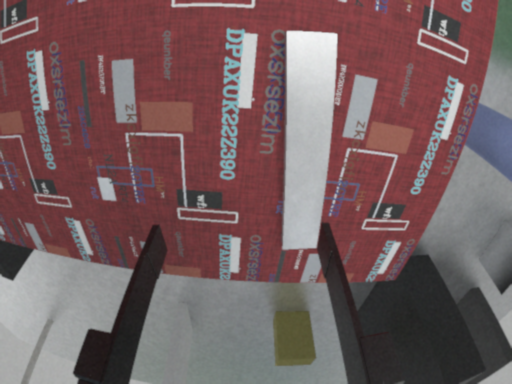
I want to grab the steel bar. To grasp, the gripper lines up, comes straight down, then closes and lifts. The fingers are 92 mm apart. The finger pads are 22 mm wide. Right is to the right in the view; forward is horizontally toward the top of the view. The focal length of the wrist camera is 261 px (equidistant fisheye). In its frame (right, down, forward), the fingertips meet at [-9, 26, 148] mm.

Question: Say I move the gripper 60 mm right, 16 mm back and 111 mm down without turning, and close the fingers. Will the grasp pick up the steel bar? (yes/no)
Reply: yes
